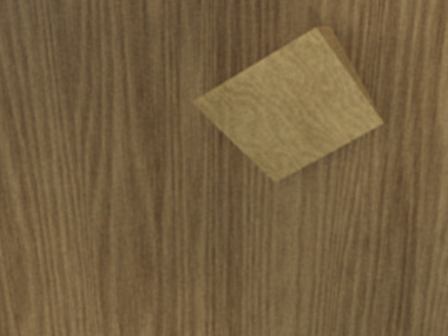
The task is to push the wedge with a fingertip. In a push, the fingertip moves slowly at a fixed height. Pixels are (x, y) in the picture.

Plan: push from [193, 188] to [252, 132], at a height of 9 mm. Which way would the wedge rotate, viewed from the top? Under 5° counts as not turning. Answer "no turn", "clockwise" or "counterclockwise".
no turn
